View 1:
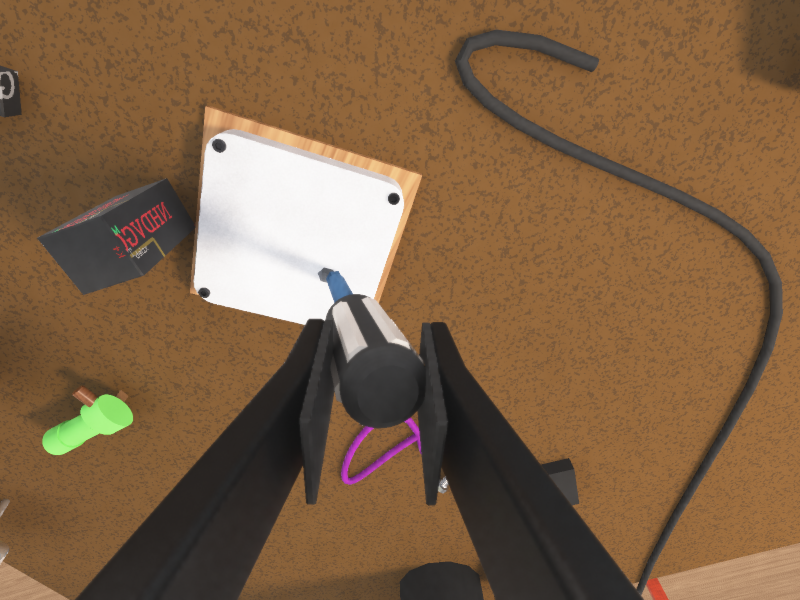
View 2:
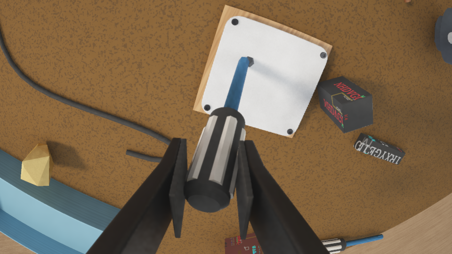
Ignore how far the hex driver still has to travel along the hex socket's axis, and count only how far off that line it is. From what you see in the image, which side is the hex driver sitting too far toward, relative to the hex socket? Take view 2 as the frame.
The left
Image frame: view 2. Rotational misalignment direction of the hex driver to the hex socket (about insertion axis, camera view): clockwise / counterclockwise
counterclockwise
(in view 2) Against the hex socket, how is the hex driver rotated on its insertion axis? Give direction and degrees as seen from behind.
Anticlockwise 14.7°
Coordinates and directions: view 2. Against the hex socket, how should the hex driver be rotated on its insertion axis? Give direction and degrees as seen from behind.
Clockwise 14.7°
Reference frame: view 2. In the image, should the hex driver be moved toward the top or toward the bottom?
Bottom
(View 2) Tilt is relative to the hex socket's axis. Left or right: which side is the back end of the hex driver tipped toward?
Left
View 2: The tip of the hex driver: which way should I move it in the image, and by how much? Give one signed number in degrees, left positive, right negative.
11.4°
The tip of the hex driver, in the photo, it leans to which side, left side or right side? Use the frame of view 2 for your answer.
right
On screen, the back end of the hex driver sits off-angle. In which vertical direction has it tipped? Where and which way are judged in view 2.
Down
